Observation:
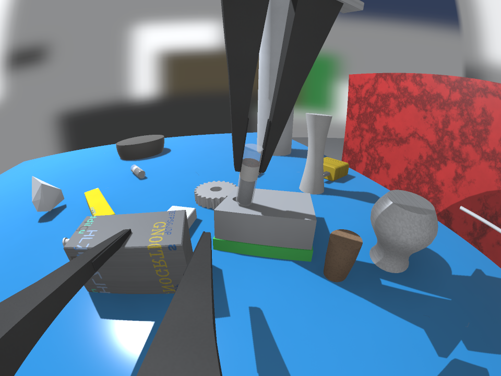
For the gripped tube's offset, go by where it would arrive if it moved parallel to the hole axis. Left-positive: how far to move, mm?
2 mm
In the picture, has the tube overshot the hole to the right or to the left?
It has overshot to the right.
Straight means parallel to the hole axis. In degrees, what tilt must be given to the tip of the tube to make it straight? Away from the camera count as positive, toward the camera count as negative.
-19°
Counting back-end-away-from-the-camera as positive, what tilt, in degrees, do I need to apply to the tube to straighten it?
19 degrees
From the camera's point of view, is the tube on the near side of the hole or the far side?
The near side.
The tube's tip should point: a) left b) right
b
